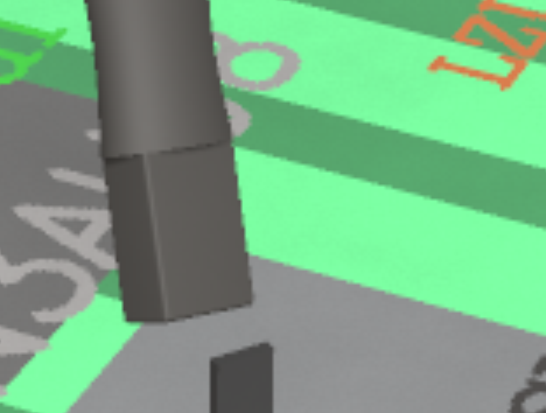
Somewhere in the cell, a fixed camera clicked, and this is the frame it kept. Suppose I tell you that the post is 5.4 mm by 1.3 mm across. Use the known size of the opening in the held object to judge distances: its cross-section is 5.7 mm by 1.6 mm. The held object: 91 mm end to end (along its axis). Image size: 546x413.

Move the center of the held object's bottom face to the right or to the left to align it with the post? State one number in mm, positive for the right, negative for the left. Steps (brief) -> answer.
Lower end at (190, 314), post at (242, 353)
Gap along the axis ≈ 2.6 mm
Pushed straight on, it lands at (189, 340)
Its miss has a component of 52.8 px to the left
Scale that way ≈ 11.85 px/mm
Offset = 52.8 / 11.85 = 4.5 mm
Final answer: 4.5
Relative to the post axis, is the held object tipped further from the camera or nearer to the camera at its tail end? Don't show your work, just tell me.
Further
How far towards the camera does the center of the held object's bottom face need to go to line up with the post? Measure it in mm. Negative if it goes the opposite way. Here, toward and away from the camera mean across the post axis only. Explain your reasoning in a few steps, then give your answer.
Lower end at (190, 314), post at (242, 353)
Gap along the axis ≈ 2.6 mm
Pushed straight on, it lands at (189, 340)
Its miss has a component of 13.0 px further from the camera
Scale that way ≈ 6.92 px/mm
Offset = 13.0 / 6.92 = 1.9 mm
Final answer: 1.9
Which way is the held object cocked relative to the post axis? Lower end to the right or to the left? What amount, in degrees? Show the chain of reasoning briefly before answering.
Lower end at (190, 314)
20 mm back along its center line: (158, 79)
If it were straight, that would be at (191, 113)
The difference has a component of 35.8 px to the left
At about 12.18 px/mm, that's 35.8 / 12.18 = 2.9 mm
Its tail end leans asin(2.9 / 20) = 8° that way, so its lower end points to the right
Final answer: Right, 8°
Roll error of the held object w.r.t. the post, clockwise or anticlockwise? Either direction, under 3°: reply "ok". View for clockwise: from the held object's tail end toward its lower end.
Anticlockwise
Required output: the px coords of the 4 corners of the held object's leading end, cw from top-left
(122, 324), (212, 306), (256, 304), (167, 323)
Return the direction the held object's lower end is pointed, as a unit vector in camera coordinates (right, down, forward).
[0.13, 0.99, 0.09]
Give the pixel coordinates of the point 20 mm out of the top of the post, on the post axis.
(246, 153)
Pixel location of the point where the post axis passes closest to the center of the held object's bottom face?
(243, 328)
